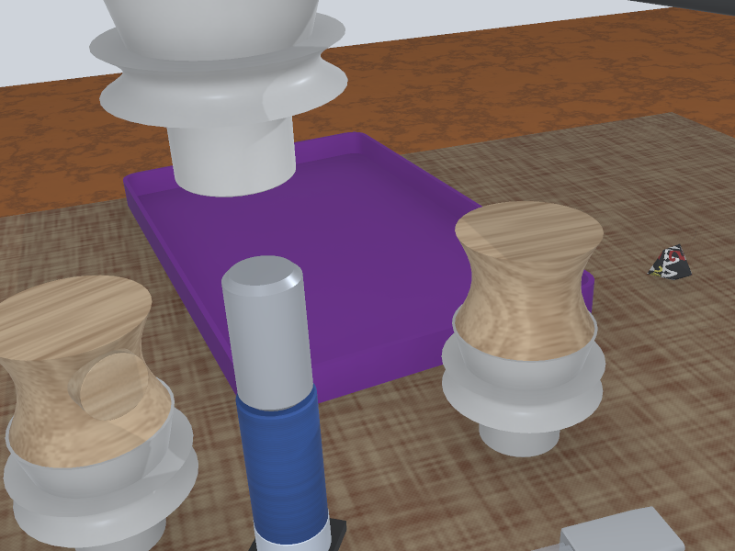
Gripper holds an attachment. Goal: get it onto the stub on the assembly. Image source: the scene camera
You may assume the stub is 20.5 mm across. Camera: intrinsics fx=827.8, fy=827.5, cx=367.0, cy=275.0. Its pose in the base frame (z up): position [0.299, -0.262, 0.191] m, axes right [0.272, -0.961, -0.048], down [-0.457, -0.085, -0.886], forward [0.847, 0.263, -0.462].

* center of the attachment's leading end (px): (236, 172)
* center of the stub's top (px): (261, 270)
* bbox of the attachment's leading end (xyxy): [175, 149, 295, 197]
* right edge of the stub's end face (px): (293, 266)
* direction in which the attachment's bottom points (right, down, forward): [0.03, 0.86, 0.50]
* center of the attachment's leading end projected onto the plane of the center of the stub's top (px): (248, 268)
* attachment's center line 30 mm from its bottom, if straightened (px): (219, 44)
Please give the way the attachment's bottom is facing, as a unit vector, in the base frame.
[0.04, 0.03, -1.00]
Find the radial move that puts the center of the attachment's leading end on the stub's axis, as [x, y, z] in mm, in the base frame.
[-0.3, -3.7, 0.0]
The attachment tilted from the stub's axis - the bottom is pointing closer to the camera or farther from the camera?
farther
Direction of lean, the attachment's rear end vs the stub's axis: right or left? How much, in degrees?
right, 1°
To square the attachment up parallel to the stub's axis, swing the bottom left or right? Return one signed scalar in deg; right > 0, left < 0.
1
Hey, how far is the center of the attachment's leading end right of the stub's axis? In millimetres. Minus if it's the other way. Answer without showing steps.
-3.2
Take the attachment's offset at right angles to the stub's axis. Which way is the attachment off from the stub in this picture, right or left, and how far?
Left, 3.2 mm
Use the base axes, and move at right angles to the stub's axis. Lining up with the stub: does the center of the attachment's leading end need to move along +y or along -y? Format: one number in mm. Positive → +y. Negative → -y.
-3.7
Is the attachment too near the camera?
No
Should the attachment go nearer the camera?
Yes
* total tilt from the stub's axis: 3°
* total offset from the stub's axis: 3.7 mm
